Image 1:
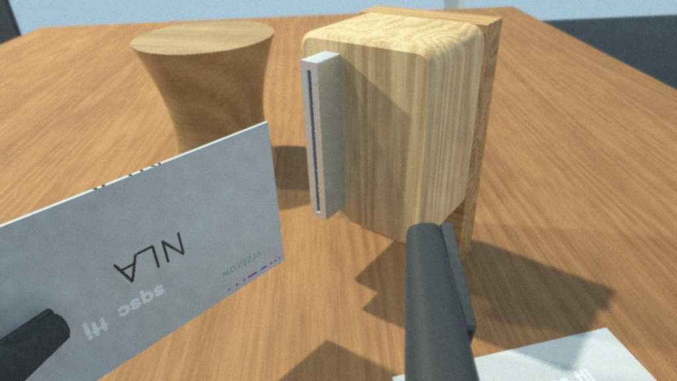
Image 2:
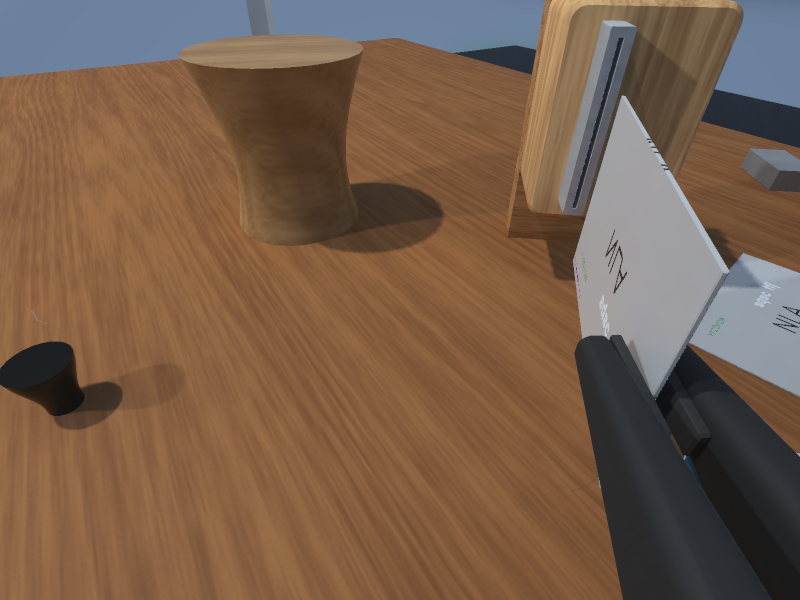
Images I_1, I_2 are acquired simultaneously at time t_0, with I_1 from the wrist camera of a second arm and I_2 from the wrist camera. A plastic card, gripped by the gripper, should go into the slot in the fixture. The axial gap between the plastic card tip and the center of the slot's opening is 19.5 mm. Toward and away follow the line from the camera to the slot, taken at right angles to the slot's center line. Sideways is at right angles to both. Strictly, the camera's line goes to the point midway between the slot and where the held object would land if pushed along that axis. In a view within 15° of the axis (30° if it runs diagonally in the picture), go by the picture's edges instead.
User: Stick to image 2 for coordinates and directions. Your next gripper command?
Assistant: Tilt the plastic card's tail end 4.6° right and 4.1° to the far side, pivoting on its tip. Shift the plastic card 7 mm right and 7 mm to the near side. Then push it straight in.
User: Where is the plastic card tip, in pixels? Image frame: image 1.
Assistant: x=276, y=196
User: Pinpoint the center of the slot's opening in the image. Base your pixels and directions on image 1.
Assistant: x=314, y=147
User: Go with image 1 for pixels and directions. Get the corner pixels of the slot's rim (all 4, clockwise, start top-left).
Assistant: x=307, y=73, x=310, y=73, x=319, y=210, x=317, y=209
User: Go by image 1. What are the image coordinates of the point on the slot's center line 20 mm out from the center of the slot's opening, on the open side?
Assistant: x=274, y=170
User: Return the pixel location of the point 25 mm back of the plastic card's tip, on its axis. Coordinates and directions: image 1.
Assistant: x=213, y=229
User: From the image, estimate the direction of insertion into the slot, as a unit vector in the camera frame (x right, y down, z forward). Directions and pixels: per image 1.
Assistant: [0.61, -0.43, 0.67]
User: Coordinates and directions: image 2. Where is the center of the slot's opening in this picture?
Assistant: x=595, y=133
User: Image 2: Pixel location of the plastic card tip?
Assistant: x=595, y=188
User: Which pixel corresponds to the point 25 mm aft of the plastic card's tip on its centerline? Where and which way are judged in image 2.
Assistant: x=605, y=227
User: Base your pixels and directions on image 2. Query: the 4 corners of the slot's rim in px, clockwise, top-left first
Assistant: x=618, y=42, x=622, y=42, x=576, y=205, x=573, y=205
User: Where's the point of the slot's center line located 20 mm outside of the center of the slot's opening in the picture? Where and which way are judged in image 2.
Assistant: x=609, y=155
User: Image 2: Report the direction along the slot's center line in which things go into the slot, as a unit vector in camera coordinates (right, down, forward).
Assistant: [0.12, -0.63, 0.77]
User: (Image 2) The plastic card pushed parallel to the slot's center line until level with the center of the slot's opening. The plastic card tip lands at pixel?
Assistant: x=583, y=164
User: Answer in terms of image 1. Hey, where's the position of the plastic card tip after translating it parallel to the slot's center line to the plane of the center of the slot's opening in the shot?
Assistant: x=313, y=172
